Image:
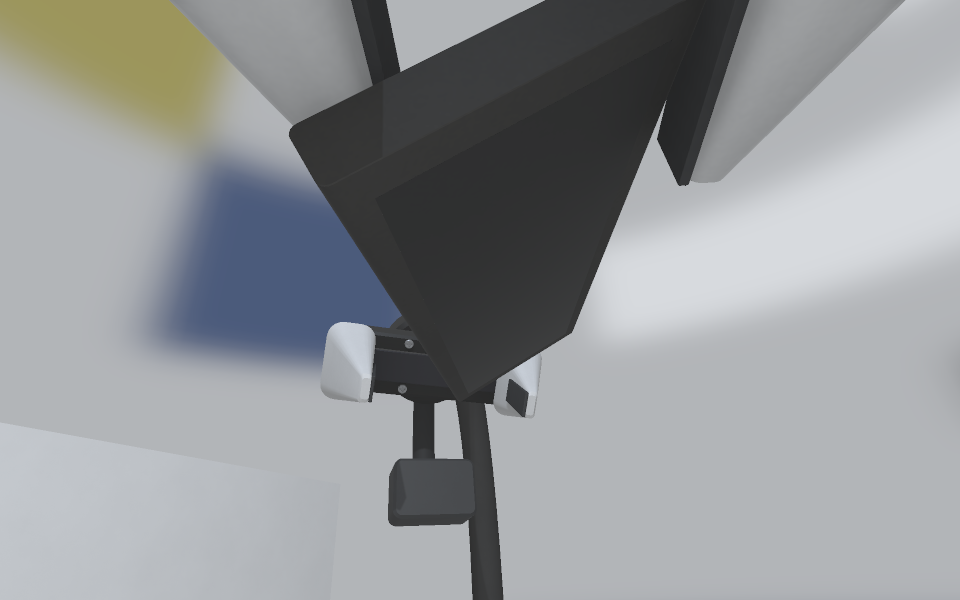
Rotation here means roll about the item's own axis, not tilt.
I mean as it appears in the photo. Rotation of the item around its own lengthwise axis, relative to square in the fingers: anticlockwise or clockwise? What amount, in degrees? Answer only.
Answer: Anticlockwise, 28 deg

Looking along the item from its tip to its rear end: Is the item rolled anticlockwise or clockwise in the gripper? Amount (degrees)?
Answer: Clockwise, 28 deg

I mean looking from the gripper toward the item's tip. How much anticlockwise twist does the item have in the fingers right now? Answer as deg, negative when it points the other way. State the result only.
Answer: 28
